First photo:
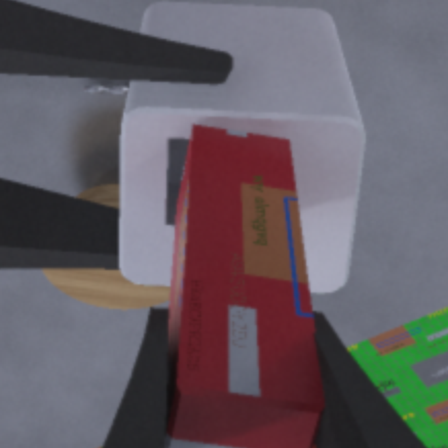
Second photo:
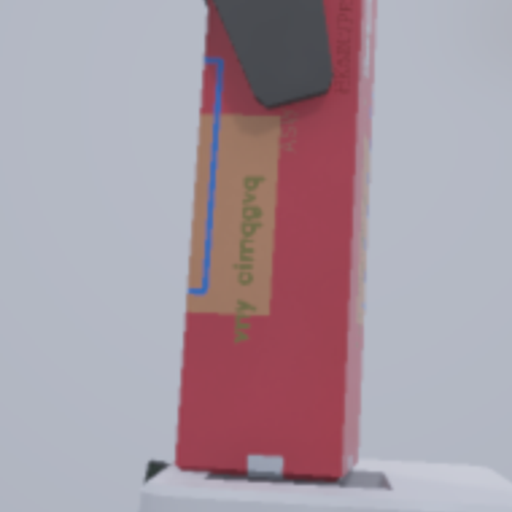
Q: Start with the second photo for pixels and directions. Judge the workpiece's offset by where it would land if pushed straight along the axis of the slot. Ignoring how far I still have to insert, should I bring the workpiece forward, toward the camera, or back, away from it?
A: I should bring it forward.

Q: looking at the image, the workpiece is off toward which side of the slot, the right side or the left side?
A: the left side

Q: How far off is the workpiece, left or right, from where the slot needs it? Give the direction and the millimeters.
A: 3.7 mm left
